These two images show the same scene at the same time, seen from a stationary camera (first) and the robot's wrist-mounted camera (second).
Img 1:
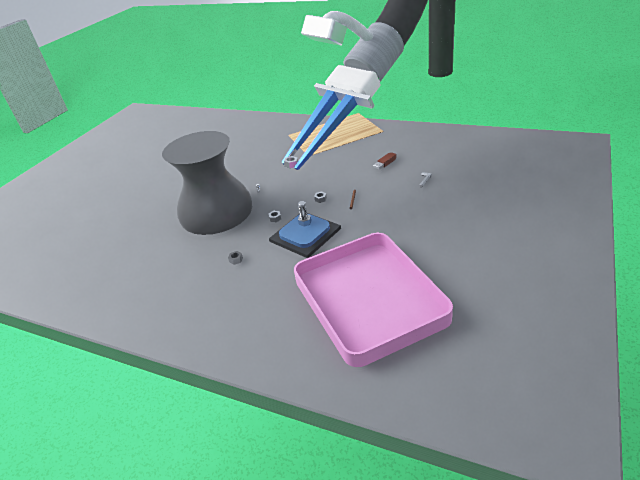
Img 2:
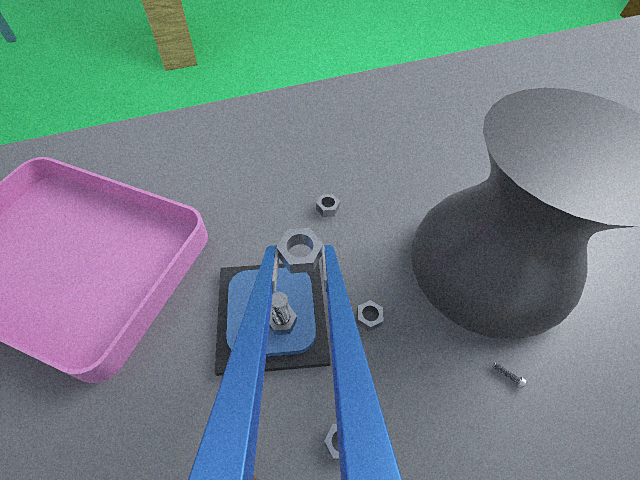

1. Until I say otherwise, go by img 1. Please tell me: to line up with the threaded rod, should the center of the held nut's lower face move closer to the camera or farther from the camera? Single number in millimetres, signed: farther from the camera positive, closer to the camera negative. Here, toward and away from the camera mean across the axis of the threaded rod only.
-12.4

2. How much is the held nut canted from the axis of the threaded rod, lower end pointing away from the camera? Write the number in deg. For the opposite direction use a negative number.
-2

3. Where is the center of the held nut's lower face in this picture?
[291, 165]

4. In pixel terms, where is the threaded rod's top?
[301, 202]

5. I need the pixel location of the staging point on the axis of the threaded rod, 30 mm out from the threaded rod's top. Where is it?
[298, 183]

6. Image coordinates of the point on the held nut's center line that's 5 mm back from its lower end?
[290, 161]

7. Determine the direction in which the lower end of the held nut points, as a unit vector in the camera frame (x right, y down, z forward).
[0.06, 0.82, 0.57]

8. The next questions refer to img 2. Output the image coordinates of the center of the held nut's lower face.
[300, 255]

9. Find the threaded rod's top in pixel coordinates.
[278, 299]

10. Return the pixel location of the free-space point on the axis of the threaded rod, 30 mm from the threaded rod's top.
[274, 271]

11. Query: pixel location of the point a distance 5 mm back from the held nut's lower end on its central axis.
[300, 249]

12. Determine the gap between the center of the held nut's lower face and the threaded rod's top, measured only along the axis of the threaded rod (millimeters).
51.4 mm

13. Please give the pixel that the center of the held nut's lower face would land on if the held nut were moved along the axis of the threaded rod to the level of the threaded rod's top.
[301, 306]

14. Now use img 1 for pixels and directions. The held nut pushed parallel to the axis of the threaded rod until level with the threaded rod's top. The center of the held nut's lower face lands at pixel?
[297, 198]

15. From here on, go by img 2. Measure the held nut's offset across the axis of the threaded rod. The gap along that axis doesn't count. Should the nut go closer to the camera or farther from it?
Farther

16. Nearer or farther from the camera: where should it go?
farther
